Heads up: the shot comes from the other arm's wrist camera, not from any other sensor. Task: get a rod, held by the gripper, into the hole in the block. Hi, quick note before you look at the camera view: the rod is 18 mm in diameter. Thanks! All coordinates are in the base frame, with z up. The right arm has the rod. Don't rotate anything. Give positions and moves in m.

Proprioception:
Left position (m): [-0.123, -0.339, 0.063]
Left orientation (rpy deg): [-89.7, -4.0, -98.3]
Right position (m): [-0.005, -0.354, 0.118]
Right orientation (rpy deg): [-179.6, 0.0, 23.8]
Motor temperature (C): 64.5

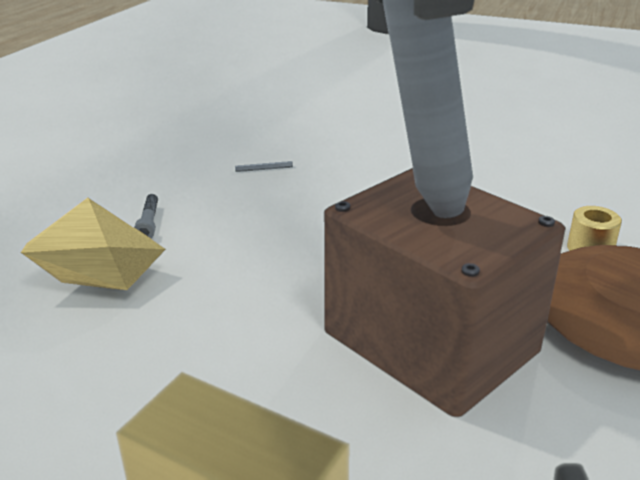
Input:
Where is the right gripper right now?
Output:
[-0.005, -0.354, 0.118]
